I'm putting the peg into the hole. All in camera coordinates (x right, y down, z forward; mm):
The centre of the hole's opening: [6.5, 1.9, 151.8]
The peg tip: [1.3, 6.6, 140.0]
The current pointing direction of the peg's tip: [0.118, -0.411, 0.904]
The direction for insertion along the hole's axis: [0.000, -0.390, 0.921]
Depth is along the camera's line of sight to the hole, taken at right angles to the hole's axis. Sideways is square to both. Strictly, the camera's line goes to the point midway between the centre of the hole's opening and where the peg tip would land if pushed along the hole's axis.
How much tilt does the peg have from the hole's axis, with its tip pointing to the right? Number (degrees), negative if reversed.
6.8
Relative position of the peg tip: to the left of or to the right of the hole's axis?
Left
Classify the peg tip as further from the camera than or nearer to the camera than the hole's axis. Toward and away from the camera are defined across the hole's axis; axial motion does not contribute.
Nearer
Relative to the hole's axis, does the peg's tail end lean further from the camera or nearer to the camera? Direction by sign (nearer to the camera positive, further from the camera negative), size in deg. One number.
-1.1
